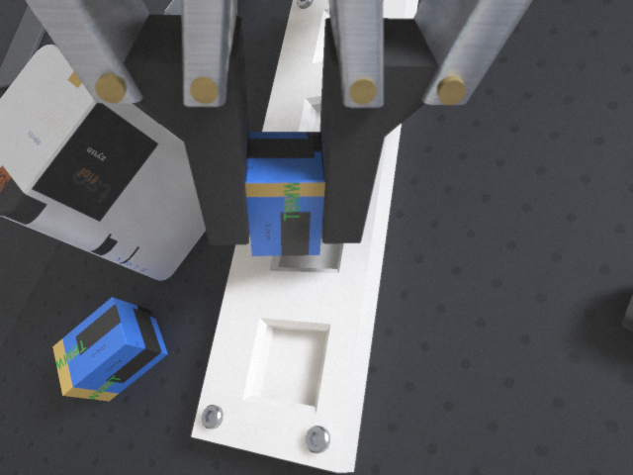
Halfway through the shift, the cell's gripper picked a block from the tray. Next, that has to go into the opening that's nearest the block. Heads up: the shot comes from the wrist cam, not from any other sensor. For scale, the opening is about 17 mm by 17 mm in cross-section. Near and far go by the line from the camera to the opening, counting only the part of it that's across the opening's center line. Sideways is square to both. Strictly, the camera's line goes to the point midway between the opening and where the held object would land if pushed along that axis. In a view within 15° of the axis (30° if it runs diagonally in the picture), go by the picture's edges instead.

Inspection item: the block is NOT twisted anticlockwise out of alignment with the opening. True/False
False
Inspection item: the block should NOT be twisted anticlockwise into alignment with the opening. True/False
True
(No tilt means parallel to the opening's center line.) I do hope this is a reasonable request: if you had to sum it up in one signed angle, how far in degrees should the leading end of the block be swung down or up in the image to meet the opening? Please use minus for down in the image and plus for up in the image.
+31.6°
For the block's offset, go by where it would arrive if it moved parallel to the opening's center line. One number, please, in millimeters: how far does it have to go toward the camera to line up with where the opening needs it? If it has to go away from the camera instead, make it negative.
+2 mm
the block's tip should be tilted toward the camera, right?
yes
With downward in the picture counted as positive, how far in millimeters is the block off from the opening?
+3 mm
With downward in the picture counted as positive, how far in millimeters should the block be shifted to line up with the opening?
-3 mm
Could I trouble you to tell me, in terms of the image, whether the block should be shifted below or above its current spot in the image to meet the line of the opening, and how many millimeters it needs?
Above, 3 mm
